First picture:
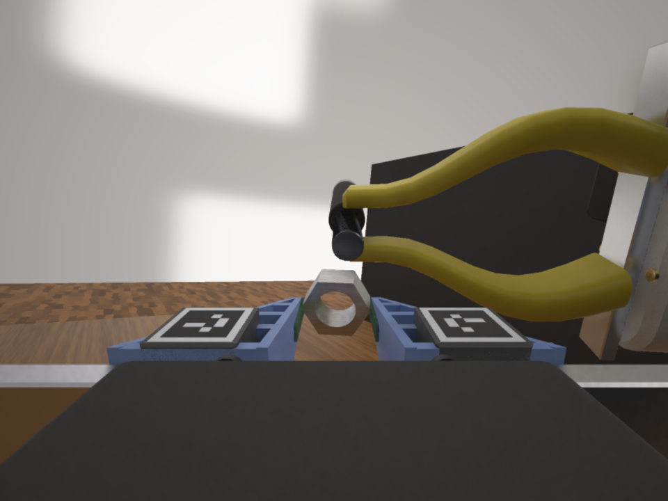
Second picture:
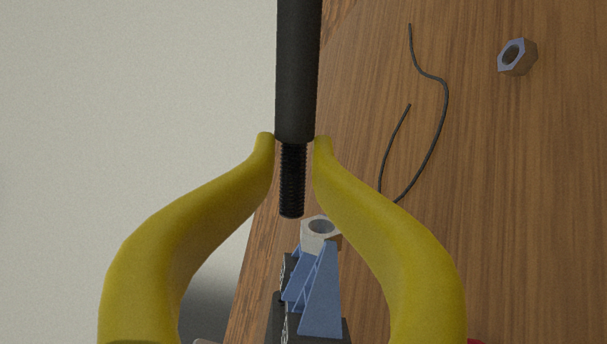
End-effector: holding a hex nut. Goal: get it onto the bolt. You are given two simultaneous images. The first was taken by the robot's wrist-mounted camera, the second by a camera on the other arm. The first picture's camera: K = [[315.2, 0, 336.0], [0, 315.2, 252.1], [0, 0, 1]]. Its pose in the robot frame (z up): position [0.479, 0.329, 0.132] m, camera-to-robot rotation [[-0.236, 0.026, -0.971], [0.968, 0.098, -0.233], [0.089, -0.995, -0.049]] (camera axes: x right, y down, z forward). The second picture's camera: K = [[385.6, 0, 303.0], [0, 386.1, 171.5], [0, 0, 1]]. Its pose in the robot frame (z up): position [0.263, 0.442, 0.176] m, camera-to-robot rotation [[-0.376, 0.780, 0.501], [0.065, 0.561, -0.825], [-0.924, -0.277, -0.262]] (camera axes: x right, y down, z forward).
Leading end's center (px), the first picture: (338, 294)
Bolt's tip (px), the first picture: (347, 246)
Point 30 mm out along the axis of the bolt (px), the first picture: (349, 284)
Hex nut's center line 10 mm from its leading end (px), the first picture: (335, 309)
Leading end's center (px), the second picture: (321, 226)
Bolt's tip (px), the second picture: (291, 213)
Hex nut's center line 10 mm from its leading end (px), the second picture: (320, 243)
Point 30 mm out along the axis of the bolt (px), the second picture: (289, 268)
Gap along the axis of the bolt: 8 mm
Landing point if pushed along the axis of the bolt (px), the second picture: (322, 210)
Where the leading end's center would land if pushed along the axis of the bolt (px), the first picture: (338, 284)
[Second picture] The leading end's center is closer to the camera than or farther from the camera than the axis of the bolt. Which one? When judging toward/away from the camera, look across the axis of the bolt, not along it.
Farther
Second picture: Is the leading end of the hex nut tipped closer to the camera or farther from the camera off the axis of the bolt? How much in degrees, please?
Closer, 4°
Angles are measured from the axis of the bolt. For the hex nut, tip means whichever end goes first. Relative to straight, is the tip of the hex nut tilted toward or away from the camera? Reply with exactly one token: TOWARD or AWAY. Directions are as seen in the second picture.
TOWARD
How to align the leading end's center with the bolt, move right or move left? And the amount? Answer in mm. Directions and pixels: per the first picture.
Right, 3 mm
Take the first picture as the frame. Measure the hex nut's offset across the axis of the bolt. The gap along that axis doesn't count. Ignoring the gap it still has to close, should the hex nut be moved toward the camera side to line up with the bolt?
Yes
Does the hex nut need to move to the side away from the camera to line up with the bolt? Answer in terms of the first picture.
No
